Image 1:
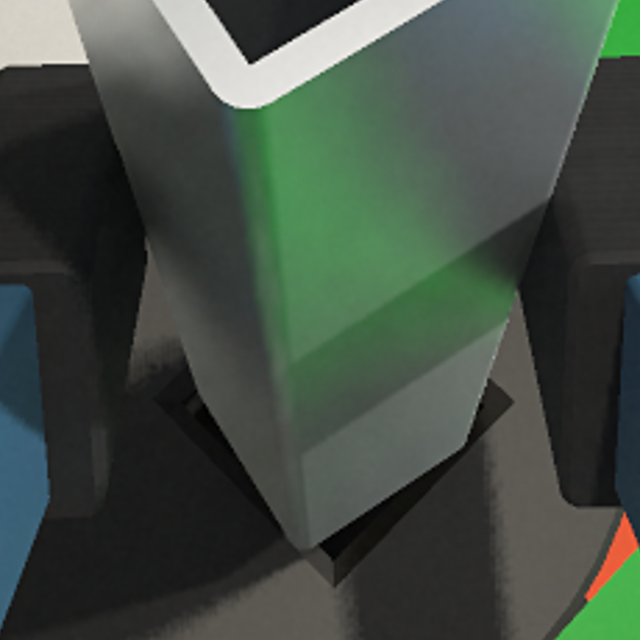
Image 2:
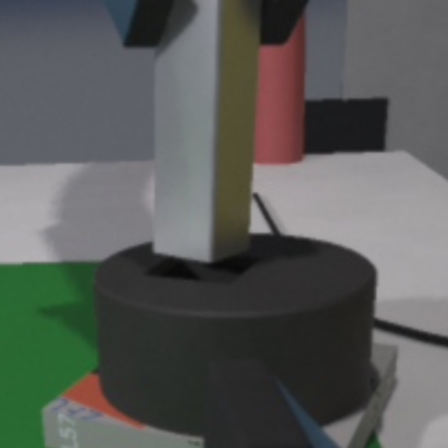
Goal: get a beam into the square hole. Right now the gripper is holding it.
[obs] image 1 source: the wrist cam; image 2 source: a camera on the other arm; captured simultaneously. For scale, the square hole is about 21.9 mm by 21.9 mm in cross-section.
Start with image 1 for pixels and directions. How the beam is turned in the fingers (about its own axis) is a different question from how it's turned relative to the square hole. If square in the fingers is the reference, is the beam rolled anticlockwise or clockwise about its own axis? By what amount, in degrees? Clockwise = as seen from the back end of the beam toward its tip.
32° anticlockwise
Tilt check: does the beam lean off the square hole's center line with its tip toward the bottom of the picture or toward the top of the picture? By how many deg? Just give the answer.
1° up
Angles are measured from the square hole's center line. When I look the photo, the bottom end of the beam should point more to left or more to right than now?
left
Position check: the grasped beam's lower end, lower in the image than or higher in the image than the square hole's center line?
lower
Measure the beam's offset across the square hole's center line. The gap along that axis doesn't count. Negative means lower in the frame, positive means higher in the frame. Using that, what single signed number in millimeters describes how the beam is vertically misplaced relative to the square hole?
-2 mm
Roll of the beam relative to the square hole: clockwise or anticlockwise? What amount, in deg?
12° clockwise
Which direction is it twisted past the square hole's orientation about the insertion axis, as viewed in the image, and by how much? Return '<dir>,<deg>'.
clockwise,12
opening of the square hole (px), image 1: (334, 400)
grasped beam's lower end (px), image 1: (331, 411)
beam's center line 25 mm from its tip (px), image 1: (330, 352)
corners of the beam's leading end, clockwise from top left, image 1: (191, 381), (360, 274), (472, 441), (299, 556)
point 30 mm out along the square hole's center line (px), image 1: (350, 323)
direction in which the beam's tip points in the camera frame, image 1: [-0.01, 0.39, 0.92]
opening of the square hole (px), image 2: (202, 266)
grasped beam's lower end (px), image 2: (201, 250)
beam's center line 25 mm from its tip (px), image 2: (204, 159)
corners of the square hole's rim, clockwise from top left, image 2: (150, 273), (182, 253), (253, 259), (225, 281)
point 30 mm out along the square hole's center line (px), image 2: (201, 157)
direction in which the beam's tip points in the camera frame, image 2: [0.02, 0.94, 0.35]
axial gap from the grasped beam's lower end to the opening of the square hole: 4 mm
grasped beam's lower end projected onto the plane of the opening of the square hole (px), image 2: (201, 264)
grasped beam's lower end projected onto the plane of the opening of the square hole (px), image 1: (329, 419)
